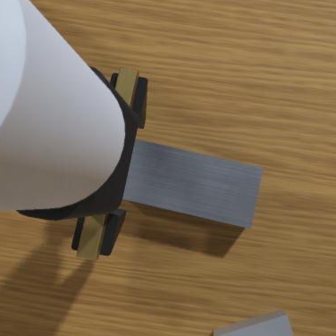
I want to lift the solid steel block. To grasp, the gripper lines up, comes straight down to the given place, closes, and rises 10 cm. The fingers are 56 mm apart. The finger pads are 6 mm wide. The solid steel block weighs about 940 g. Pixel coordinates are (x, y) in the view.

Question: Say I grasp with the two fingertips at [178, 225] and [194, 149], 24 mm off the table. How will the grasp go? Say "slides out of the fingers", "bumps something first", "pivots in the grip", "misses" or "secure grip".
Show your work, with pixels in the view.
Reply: Way in: clear.
The fingers overlap it by 4 mm from their tips.
Width at the pads: 44 mm
Once gripped, the pads press on it head-on.
Weight: about 940 g
Center of mass: [190, 183], 2 mm horizontally from the middle of where it's gripped
The pads can hold that.
Answer: secure grip
